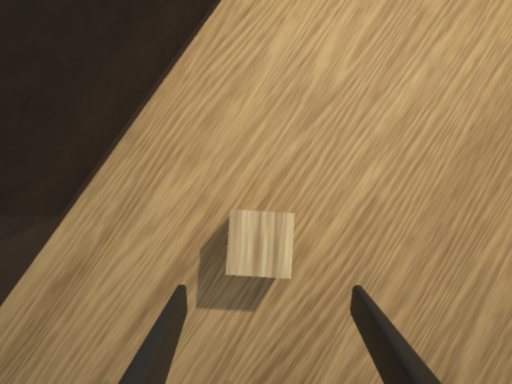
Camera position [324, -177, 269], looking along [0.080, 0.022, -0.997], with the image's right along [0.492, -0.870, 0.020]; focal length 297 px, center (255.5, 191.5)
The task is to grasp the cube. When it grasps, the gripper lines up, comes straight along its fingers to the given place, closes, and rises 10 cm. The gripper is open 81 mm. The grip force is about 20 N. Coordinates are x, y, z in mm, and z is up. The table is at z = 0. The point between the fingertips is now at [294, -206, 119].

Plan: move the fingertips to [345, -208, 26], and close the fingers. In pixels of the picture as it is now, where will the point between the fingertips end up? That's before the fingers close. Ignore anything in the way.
[294, 212]

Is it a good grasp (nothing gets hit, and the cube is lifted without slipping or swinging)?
No.

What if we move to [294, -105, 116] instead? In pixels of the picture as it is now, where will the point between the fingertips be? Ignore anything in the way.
[97, 198]

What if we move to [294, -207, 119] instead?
[272, 300]

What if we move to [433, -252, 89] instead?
[438, 123]

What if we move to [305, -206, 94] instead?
[275, 270]

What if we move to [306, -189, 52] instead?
[251, 246]

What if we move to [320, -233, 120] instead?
[343, 280]

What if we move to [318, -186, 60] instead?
[256, 230]

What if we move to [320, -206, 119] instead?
[294, 252]
